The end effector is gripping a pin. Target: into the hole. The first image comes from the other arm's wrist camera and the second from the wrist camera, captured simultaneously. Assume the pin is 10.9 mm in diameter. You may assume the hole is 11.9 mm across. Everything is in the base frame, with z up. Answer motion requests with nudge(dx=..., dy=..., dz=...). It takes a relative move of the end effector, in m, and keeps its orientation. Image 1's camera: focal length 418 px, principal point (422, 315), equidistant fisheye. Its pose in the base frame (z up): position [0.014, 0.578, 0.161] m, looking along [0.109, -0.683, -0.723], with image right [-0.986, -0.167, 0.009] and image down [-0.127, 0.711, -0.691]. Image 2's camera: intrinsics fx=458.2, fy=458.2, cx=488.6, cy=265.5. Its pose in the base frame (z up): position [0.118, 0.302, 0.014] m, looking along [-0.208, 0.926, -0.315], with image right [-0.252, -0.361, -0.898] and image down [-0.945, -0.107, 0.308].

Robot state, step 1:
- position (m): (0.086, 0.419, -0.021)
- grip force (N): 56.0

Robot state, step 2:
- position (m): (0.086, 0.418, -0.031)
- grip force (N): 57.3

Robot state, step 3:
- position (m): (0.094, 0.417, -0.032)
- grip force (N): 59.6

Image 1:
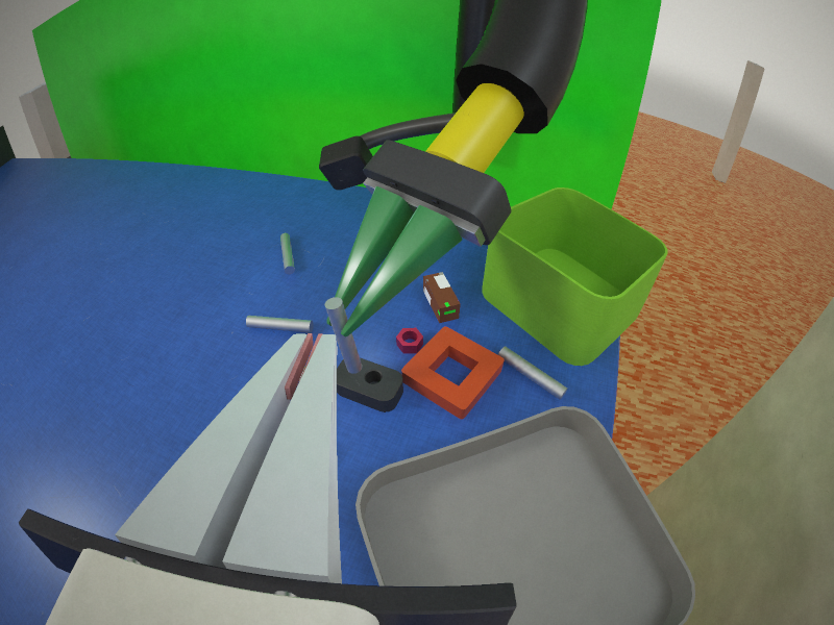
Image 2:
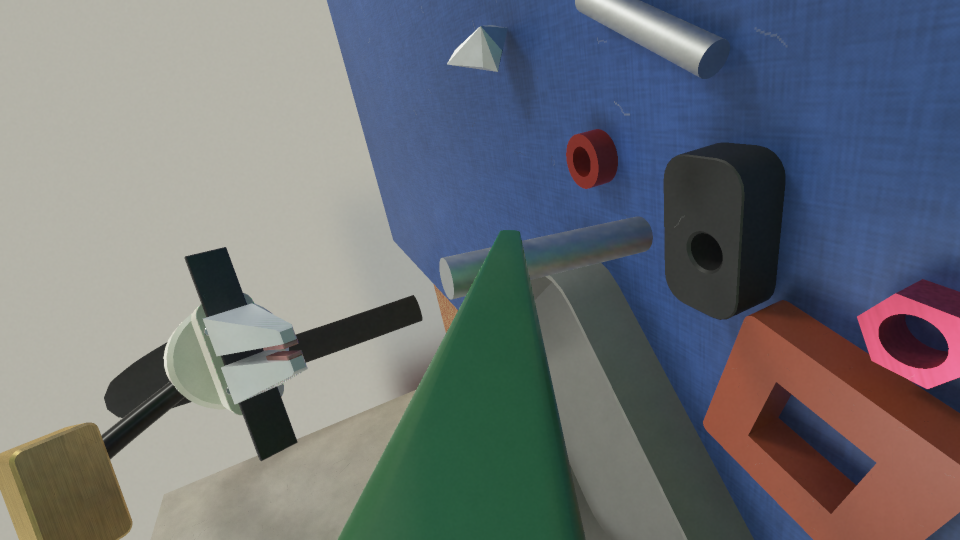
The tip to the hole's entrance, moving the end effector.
nudge(dx=-0.011, dy=-0.006, dz=-0.017)
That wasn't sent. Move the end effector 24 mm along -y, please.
nudge(dx=0.000, dy=-0.024, dz=0.000)
